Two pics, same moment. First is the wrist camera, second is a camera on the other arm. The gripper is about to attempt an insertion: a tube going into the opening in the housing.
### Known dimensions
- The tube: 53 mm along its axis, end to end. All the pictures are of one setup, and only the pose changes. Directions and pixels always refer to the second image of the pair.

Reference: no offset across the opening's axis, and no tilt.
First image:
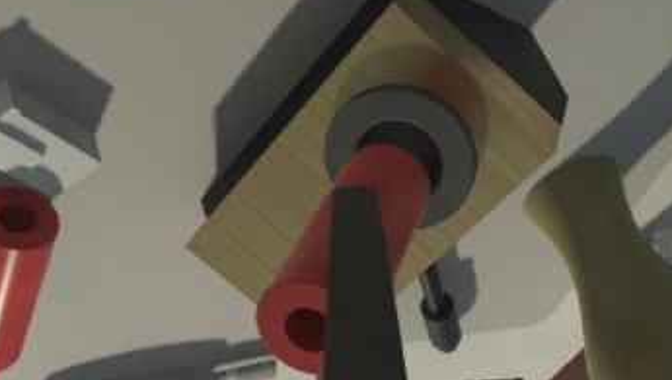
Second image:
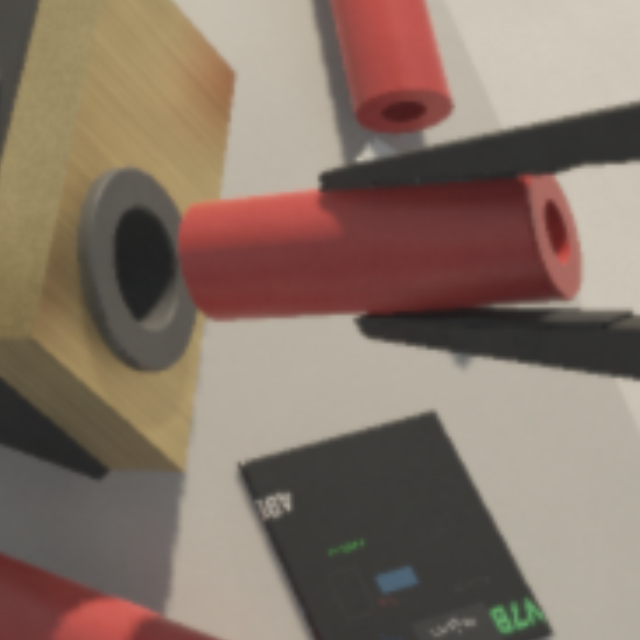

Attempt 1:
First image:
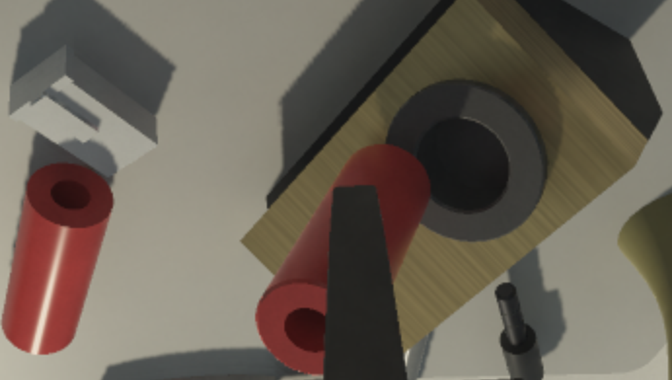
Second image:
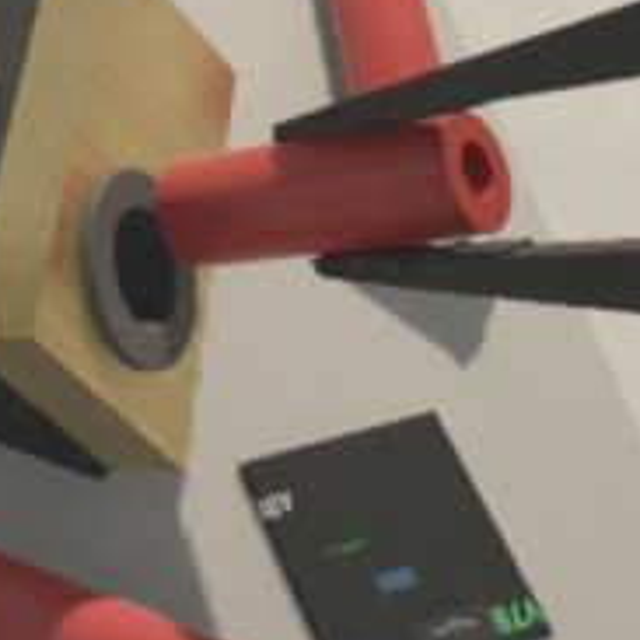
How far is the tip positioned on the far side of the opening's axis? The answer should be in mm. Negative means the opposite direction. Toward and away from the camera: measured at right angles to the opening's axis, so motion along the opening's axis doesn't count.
14.7
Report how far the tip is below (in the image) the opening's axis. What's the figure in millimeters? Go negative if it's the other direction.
-8.1
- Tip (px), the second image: [191, 213]
